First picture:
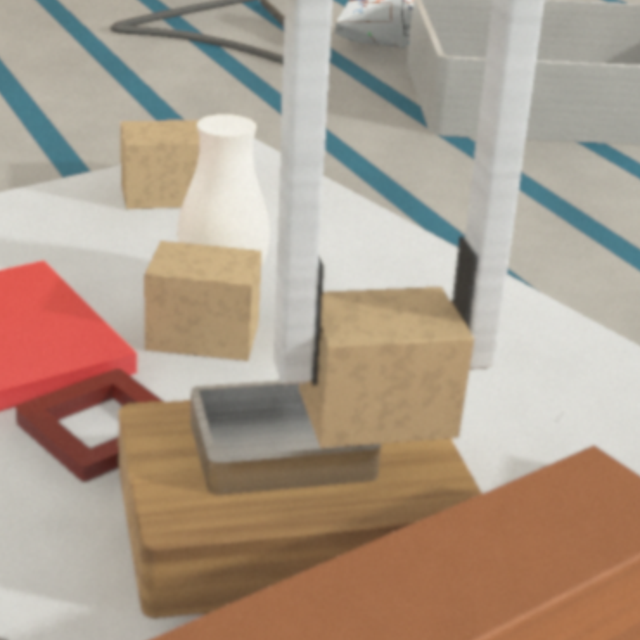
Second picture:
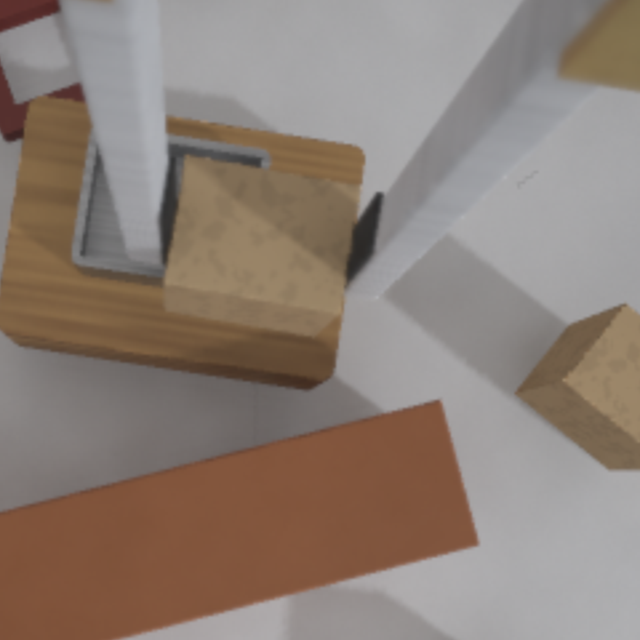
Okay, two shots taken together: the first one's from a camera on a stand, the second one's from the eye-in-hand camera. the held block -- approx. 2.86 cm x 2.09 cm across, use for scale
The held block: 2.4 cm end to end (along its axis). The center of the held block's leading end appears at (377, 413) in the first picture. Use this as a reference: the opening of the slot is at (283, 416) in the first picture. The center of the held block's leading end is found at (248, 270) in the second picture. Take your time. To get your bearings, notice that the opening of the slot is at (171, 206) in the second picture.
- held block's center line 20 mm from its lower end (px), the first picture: (386, 330)
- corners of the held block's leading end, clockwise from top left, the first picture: (298, 389), (429, 381), (459, 438), (319, 448)
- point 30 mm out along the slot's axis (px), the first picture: (291, 292)
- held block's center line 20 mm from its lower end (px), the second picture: (260, 240)
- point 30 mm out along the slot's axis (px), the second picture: (171, 143)
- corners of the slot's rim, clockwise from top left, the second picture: (99, 132), (262, 157), (243, 281), (79, 256)
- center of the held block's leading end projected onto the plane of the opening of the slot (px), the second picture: (245, 279)
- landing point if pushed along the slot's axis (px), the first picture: (374, 442)
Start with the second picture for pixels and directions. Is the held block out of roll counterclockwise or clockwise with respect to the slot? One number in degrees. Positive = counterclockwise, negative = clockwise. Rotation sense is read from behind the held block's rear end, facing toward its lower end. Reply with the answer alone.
-1
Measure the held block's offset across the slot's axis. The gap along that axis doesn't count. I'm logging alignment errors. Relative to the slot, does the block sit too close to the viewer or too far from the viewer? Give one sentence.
It sits too close to the viewer.
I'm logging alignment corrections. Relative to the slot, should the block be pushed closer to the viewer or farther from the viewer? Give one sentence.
It should be pushed farther from the viewer.
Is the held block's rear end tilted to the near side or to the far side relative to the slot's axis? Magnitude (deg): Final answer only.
near side, 1°
